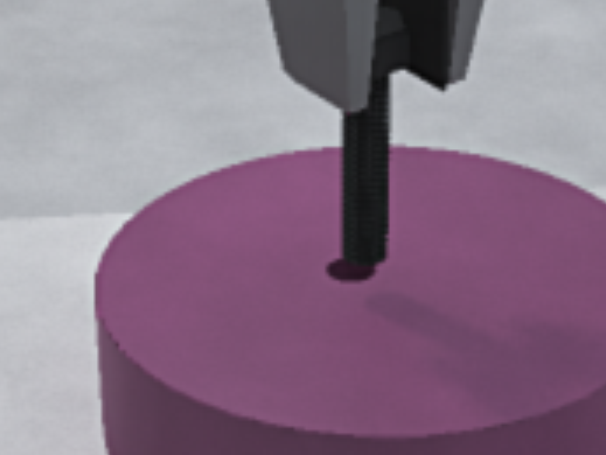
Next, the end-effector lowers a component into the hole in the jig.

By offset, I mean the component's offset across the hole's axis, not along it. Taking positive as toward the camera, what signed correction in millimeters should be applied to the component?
-7.6 mm
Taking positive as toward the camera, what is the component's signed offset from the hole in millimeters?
+7.6 mm
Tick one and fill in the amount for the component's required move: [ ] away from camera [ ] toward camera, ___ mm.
Away from camera, 7.6 mm
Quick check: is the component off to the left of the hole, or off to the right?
It's off to the right.
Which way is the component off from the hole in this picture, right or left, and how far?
Right, 2.2 mm
